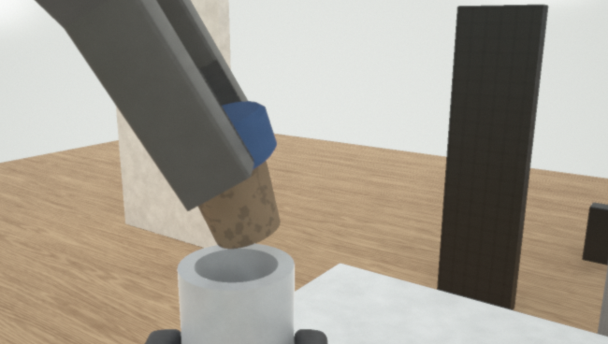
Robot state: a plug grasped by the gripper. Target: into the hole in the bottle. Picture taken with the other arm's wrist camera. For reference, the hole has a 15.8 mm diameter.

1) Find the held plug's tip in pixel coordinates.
[248, 230]
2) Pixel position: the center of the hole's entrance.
[236, 264]
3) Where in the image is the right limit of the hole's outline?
[278, 262]
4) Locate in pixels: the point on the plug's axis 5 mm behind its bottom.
[240, 208]
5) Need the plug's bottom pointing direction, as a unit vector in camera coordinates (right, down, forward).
[0.28, 0.89, 0.35]
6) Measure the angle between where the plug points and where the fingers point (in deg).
14°
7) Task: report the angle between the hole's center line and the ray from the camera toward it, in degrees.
66°
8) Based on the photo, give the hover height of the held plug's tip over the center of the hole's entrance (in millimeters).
5 mm
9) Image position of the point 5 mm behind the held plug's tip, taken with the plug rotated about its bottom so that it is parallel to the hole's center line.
[247, 206]
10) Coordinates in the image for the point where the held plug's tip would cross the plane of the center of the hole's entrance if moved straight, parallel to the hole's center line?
[248, 252]
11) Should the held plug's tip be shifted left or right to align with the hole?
left
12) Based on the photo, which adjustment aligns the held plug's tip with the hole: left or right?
left
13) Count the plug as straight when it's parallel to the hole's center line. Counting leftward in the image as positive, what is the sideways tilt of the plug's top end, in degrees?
17°
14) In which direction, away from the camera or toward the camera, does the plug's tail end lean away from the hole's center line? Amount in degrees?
toward, 5°
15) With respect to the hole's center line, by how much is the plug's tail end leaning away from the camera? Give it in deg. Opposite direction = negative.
-5
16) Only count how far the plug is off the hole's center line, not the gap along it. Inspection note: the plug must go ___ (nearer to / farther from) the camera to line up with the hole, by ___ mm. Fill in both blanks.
Nearer to, 6 mm
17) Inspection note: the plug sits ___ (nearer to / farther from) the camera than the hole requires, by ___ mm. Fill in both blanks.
Farther from, 6 mm
